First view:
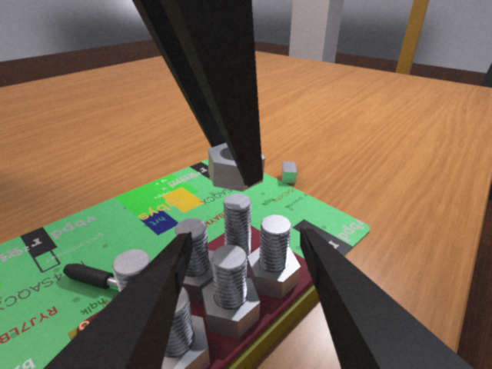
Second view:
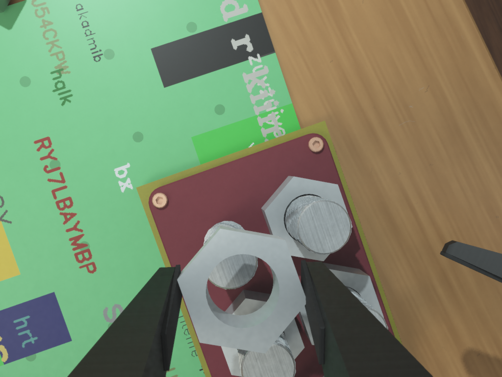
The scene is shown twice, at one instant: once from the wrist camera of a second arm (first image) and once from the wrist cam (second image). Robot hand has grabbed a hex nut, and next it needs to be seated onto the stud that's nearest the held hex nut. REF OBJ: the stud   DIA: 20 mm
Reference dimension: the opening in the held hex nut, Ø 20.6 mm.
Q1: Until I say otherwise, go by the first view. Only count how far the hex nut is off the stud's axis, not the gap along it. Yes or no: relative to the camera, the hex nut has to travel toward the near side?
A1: No
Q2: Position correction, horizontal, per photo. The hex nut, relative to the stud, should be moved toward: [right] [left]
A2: Right
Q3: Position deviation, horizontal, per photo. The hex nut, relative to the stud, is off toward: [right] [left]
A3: Left
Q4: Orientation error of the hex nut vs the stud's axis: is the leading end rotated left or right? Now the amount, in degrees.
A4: left, 3°
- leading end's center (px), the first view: [235, 177]
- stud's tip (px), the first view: [237, 200]
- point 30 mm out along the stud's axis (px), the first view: [237, 162]
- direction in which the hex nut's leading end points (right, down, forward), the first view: [-0.06, 0.85, 0.52]
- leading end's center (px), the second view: [240, 281]
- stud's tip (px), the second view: [229, 262]
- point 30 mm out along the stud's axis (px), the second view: [232, 279]
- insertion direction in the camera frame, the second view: [-0.06, -0.03, 1.00]
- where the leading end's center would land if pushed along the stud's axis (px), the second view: [237, 269]
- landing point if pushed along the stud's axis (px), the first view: [235, 203]
